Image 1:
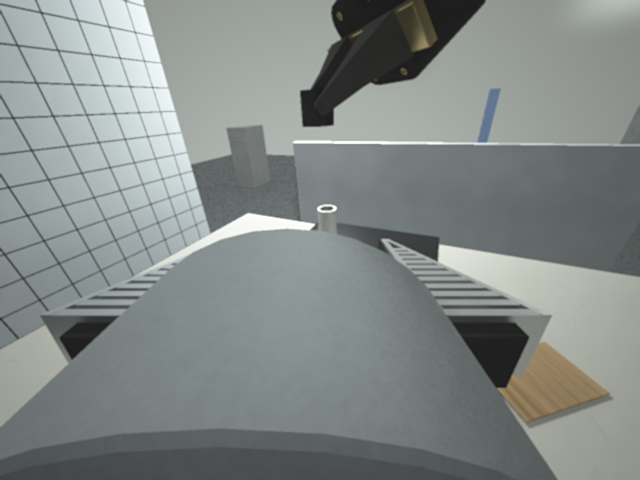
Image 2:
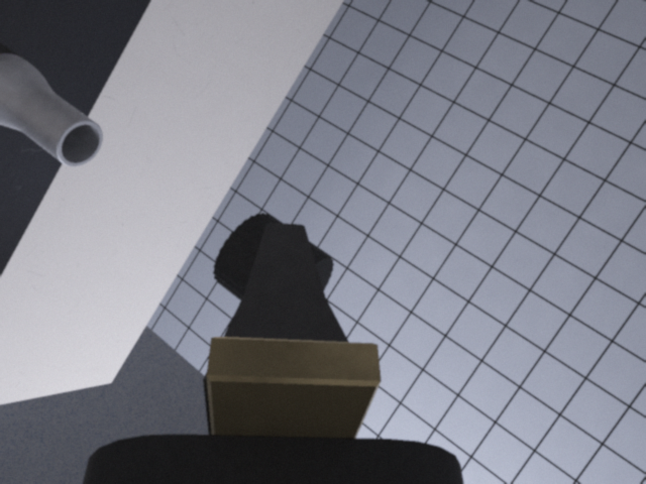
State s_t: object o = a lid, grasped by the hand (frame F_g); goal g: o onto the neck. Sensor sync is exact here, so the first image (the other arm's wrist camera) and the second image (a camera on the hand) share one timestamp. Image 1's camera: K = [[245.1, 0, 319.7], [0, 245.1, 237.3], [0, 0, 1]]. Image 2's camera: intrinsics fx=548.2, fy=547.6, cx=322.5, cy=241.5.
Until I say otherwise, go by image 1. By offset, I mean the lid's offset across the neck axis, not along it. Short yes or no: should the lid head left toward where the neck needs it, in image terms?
No

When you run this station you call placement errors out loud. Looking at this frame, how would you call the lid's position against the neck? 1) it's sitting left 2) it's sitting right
1

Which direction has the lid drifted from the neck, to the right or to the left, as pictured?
It has drifted to the left.

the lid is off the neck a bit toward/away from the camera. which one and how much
toward, 1.4 mm

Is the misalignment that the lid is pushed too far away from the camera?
No
